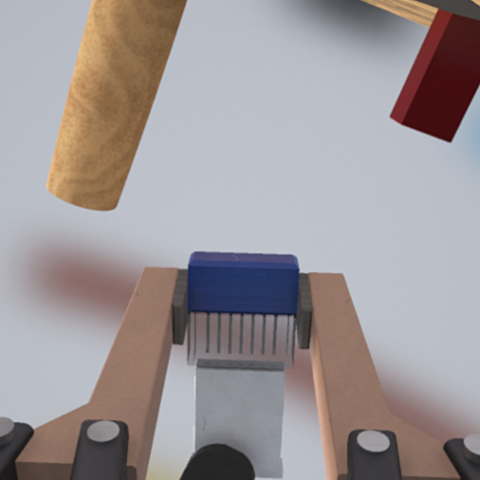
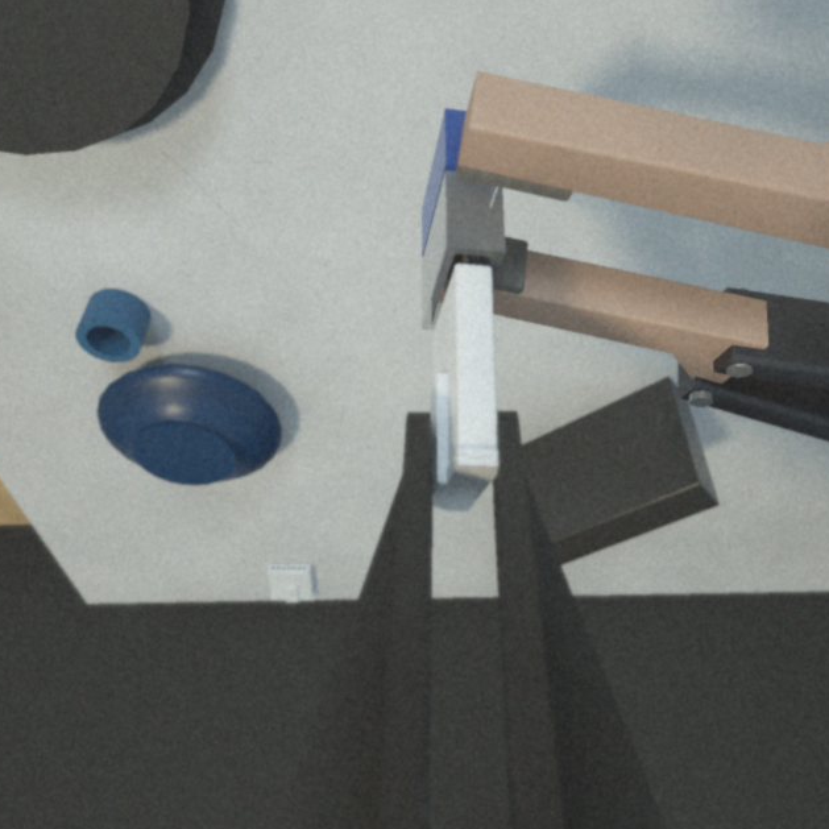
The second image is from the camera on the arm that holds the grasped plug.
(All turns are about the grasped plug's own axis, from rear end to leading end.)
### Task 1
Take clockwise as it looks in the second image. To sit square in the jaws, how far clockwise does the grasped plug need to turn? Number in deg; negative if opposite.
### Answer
-11
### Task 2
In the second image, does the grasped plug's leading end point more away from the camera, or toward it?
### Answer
Away
